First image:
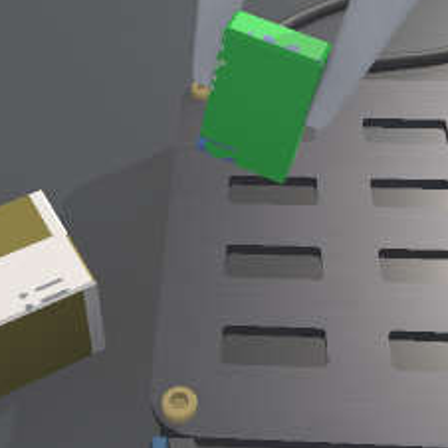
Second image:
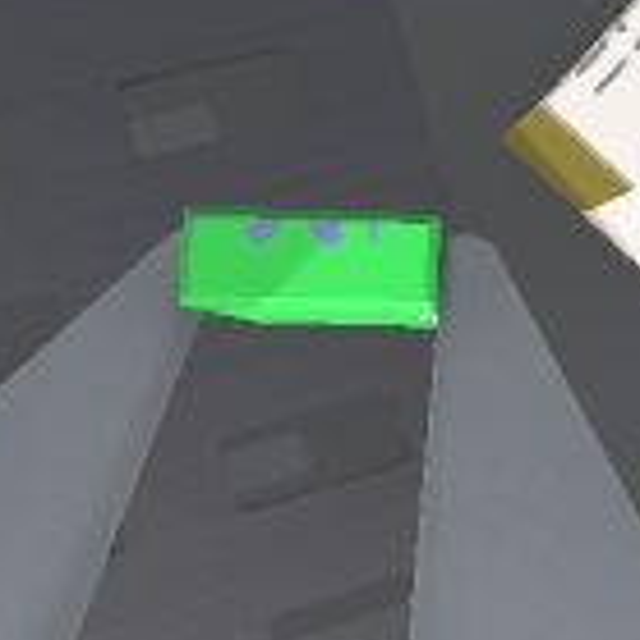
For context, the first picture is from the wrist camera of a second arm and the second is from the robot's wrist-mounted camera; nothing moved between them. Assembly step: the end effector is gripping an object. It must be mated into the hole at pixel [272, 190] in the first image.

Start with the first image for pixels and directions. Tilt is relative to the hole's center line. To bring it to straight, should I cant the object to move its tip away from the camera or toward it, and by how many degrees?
Tip toward the camera, 3°
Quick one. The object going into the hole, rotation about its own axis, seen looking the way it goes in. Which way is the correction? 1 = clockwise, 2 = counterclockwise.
2
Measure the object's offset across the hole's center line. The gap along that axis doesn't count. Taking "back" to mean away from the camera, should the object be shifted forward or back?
back
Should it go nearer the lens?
No
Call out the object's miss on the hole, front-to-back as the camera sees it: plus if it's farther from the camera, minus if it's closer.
-14.9 mm
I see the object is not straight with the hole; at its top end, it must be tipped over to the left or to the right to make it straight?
It must be tipped to the left.
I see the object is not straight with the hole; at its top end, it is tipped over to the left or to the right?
It is tipped to the right.
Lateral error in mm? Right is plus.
-5.8 mm
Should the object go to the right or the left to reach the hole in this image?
The right
